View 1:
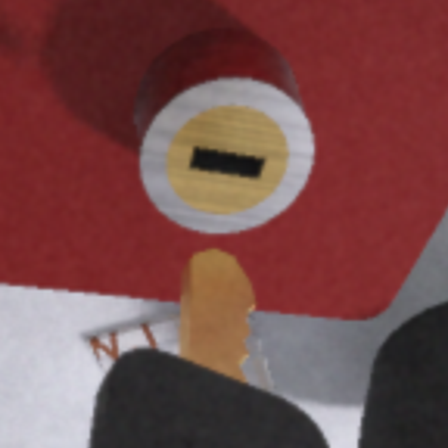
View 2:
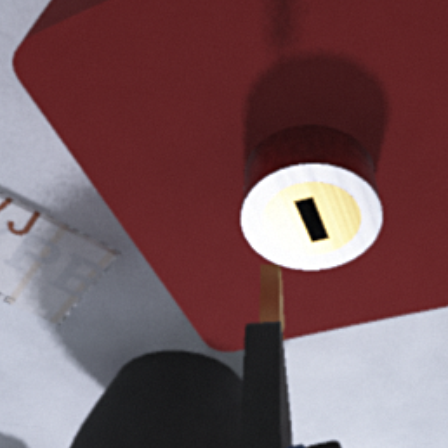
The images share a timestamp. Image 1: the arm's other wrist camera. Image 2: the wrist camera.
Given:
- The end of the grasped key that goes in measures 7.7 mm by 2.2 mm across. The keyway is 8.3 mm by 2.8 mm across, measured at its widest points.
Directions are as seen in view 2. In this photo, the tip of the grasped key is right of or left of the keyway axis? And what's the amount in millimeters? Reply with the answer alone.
5 mm left

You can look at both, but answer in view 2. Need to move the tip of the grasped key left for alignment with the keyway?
no

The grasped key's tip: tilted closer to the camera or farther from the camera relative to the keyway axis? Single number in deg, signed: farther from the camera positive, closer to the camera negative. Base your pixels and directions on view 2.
8

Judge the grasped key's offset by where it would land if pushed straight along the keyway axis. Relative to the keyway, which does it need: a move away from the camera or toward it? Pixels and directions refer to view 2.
toward

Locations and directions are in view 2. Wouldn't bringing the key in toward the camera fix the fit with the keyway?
Yes

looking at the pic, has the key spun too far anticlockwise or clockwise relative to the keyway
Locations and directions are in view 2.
clockwise

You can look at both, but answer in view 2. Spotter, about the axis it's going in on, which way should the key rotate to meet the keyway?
Counterclockwise
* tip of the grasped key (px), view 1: (219, 260)
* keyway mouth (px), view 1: (227, 163)
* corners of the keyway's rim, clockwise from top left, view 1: (194, 146), (266, 157), (259, 179), (188, 168)
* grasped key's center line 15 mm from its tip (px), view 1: (219, 355)
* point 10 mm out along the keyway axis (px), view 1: (239, 222)
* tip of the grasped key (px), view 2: (272, 274)
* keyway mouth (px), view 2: (312, 220)
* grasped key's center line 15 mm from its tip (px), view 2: (272, 353)
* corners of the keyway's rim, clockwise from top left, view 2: (292, 200), (312, 195), (330, 238), (311, 243)
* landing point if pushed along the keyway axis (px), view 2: (272, 226)
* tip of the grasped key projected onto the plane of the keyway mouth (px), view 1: (209, 203)

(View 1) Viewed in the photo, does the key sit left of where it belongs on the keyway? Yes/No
Yes

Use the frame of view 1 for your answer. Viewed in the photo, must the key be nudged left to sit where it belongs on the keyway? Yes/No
No
